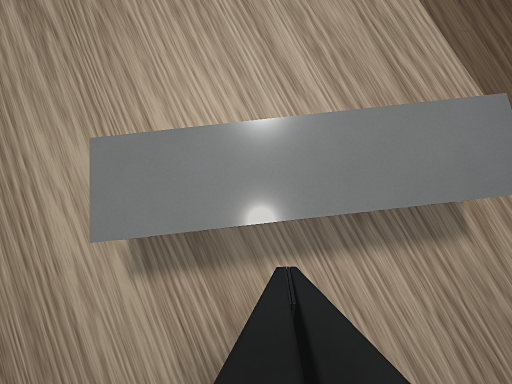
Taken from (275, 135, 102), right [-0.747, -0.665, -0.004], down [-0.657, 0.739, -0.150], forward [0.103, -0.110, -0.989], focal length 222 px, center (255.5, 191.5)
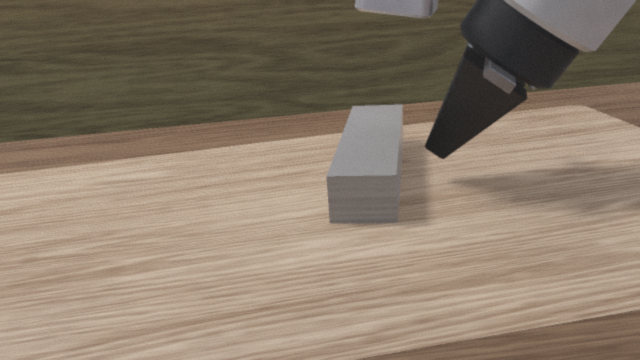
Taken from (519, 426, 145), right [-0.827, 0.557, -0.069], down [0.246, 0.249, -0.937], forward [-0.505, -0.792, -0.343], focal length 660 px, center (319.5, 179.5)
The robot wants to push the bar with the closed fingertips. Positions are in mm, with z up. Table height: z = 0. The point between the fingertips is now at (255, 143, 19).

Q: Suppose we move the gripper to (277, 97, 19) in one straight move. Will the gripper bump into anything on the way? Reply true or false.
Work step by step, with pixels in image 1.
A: Path of the gripper's tip: (285, 279) to (316, 147)
Height above the table: 19 mm to 19 mm
After 16 mm, a finger hits the bar at (288, 220).
Answer: true
